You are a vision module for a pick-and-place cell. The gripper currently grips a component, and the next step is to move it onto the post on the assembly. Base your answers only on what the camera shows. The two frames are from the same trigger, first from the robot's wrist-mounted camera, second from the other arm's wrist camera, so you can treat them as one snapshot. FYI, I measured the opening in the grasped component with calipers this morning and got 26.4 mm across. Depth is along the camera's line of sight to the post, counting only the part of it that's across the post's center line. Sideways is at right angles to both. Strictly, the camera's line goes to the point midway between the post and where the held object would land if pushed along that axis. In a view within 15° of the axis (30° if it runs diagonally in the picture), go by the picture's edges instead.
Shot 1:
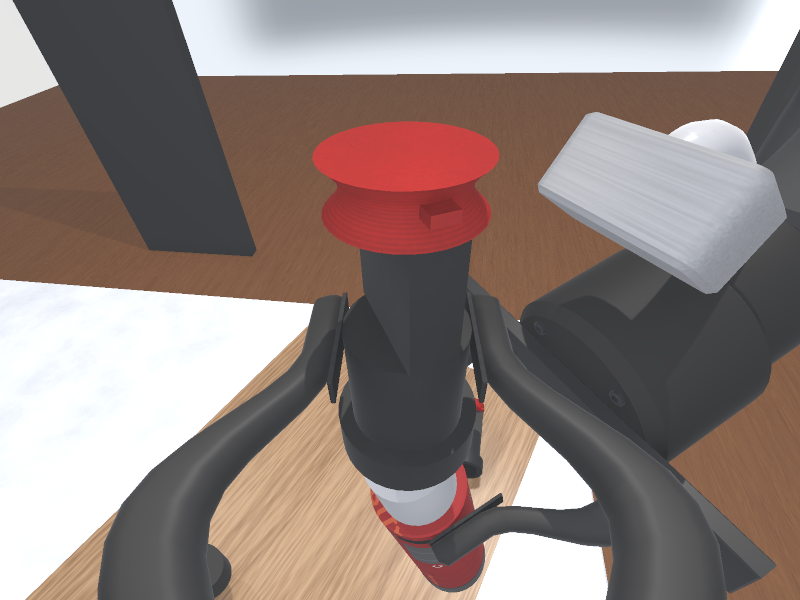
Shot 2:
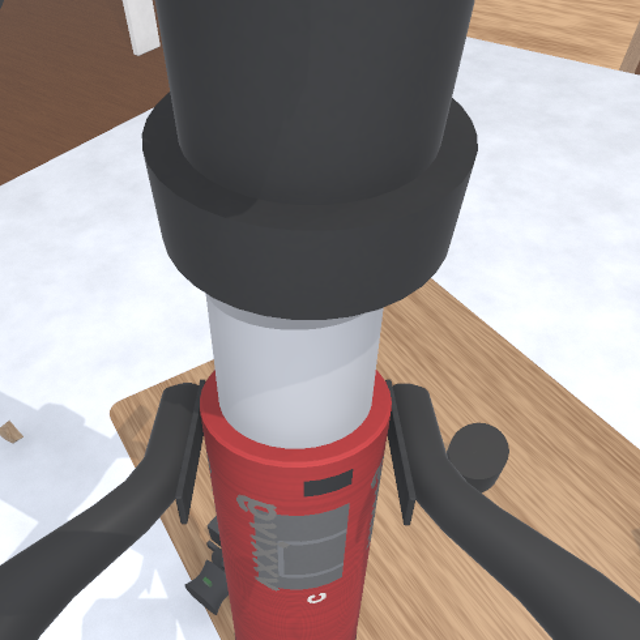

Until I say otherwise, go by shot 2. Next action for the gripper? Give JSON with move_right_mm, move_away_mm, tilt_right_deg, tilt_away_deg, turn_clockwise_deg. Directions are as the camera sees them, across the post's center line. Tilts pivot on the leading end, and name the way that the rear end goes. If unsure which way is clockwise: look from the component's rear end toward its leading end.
{"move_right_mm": -1.4, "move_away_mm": 4.1, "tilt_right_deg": -1, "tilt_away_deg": 13, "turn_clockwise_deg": 0}
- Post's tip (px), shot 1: (404, 455)
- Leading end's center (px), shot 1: (407, 428)
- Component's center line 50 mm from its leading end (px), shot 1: (406, 285)
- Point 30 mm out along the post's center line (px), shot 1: (379, 404)
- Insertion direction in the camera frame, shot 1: [0.21, 0.67, 0.71]
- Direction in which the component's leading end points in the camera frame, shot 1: [0.01, 0.77, 0.64]
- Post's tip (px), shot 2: (295, 278)
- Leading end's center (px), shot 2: (306, 218)
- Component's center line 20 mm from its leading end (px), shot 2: (312, 38)
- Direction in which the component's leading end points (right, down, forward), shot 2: [0.00, 0.59, 0.81]
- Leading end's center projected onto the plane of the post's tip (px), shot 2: (305, 293)
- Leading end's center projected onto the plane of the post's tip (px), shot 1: (414, 444)
